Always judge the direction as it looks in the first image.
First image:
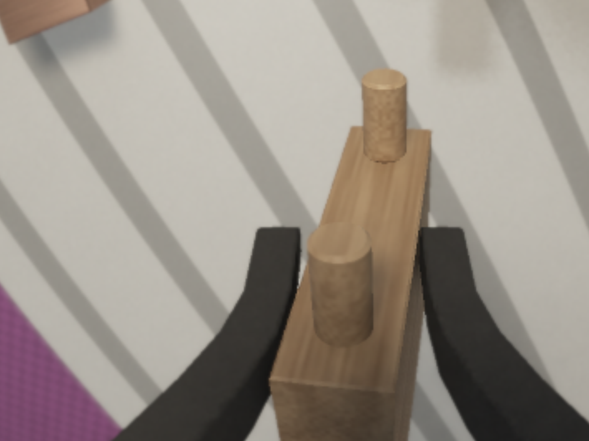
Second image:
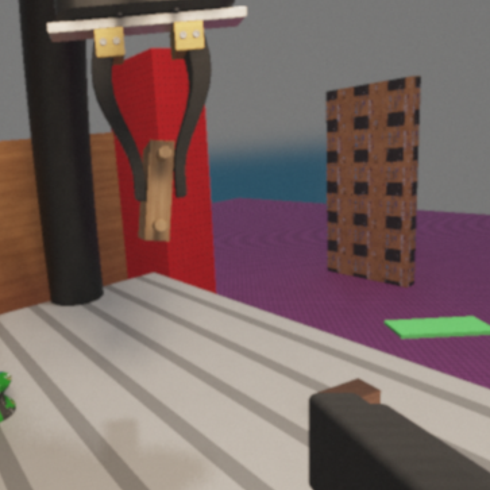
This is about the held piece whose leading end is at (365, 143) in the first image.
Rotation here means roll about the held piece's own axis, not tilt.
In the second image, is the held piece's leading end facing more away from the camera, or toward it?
Toward
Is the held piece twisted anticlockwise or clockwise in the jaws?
Clockwise
